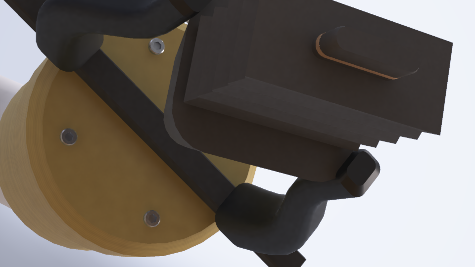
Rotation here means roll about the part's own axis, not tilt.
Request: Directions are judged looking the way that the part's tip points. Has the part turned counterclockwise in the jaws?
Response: No
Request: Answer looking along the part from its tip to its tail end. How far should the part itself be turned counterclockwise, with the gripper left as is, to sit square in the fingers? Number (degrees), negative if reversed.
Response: -30.8
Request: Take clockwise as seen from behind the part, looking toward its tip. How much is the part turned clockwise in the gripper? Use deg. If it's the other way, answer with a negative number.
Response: 30.8
